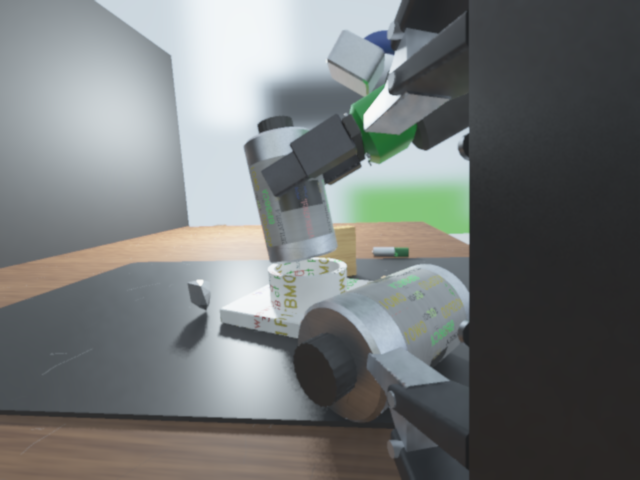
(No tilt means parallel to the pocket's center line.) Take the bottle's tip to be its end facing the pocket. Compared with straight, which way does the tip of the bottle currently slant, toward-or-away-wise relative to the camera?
Toward the camera
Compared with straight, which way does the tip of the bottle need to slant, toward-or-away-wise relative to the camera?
Away from the camera
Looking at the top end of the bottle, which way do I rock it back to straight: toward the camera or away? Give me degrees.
Toward the camera, 5°
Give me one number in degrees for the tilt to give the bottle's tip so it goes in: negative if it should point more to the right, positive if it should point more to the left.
+10°
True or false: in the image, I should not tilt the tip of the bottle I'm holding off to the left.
False
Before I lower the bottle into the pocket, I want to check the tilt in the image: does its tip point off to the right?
Yes
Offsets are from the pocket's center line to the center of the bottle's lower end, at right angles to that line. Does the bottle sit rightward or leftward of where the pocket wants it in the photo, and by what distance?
Leftward, 2.1 mm
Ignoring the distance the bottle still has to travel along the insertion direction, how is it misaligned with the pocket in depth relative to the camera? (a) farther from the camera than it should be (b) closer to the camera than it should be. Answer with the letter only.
b
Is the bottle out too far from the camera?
No
